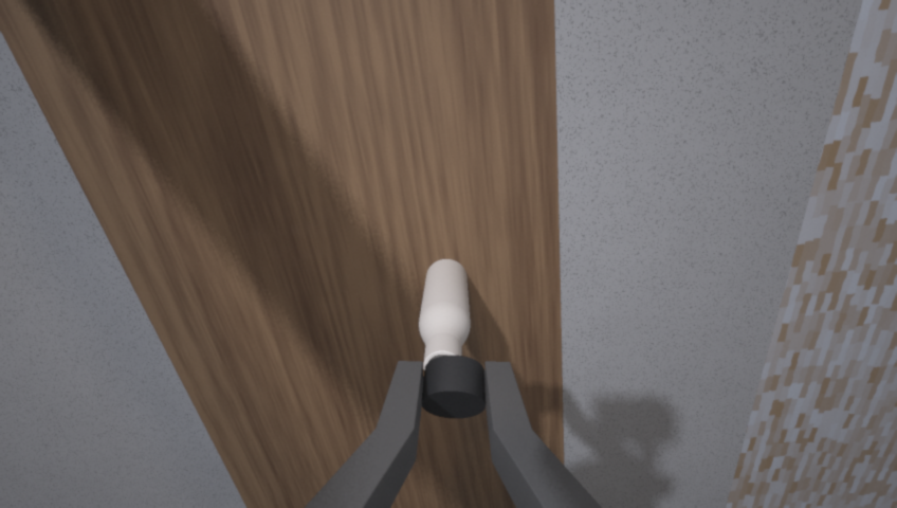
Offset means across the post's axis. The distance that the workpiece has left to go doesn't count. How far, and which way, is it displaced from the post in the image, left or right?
4.7 mm right
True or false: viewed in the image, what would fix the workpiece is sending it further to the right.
False
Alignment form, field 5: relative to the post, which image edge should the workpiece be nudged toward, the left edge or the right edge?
Left edge
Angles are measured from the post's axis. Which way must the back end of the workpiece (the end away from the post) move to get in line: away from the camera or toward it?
Toward it
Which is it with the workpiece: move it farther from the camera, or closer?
Move it farther from the camera, 15.1 mm.
